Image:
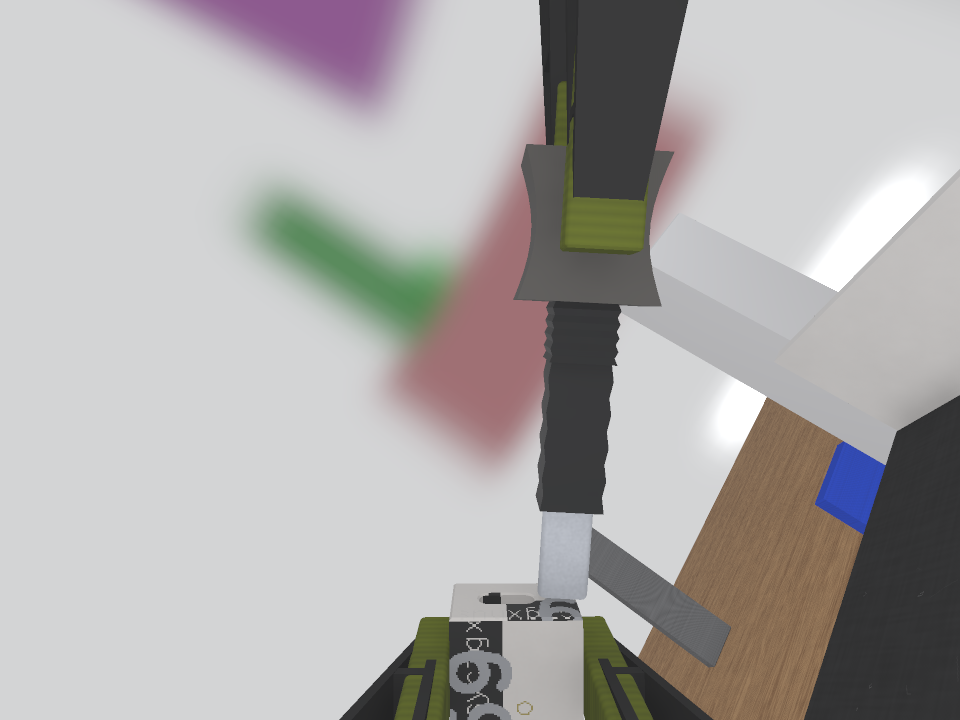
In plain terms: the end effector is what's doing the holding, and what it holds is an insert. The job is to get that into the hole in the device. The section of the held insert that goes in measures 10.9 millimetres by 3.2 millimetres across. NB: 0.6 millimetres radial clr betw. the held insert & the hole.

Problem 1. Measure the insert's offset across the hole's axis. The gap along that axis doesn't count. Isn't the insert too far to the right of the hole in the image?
Yes
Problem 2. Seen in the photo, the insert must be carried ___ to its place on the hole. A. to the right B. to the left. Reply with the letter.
B
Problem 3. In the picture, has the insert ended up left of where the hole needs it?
No
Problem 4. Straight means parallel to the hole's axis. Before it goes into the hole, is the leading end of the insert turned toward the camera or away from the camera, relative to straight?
away
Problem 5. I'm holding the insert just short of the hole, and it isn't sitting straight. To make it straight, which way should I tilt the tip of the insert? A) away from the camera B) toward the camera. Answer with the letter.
B
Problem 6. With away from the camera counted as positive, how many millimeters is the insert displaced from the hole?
1.3 mm
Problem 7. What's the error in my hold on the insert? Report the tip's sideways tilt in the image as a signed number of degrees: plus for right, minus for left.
-4°
